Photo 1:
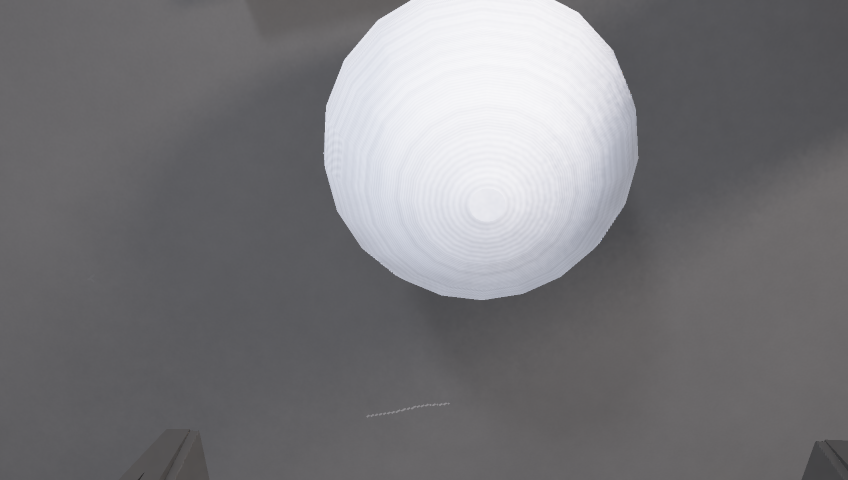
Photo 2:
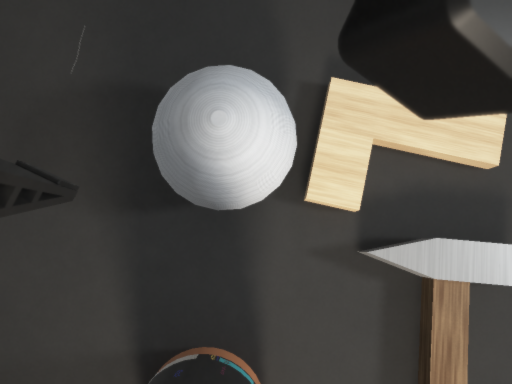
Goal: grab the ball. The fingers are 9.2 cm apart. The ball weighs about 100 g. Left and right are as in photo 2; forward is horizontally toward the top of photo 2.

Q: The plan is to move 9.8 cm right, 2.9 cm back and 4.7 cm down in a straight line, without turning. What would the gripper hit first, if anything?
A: Nothing
